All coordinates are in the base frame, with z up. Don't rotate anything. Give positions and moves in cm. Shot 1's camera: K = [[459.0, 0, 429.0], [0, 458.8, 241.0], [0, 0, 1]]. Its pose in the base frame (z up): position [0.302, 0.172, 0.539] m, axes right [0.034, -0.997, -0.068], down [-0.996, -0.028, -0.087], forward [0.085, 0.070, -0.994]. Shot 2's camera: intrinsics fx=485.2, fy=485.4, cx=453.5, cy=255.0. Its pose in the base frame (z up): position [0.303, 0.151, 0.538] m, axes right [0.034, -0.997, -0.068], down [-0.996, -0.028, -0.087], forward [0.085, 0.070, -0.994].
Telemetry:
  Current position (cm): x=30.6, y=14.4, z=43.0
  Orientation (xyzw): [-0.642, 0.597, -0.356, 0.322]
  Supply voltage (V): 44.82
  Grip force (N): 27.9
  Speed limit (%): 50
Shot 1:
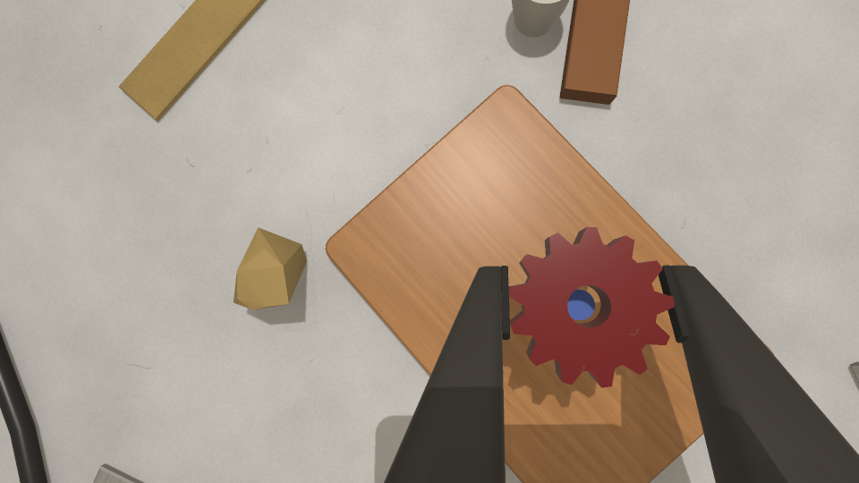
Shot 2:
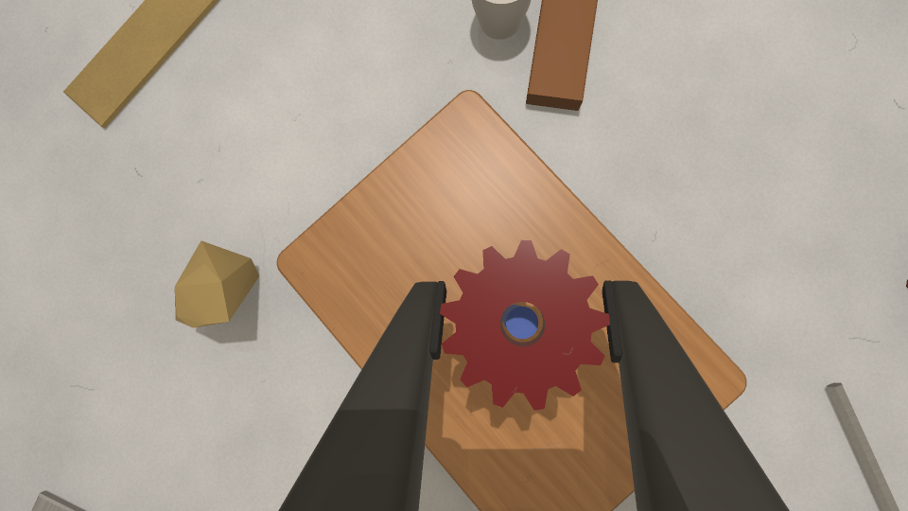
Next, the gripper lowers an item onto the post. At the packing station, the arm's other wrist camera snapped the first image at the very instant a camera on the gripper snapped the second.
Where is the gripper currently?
x=30.6, y=14.4, z=43.0
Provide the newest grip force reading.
27.9 N
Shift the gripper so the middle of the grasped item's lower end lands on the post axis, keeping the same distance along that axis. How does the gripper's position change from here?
x=0.0, y=0.0, z=0.0
